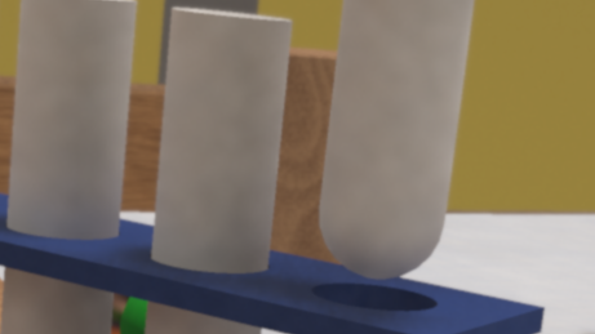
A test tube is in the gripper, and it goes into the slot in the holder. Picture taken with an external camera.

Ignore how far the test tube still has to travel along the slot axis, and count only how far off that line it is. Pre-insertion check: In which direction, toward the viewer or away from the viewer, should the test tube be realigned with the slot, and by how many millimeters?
Away from the viewer, 1.9 mm

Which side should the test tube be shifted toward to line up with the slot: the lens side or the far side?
the far side

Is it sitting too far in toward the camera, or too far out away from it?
Too far in toward the camera
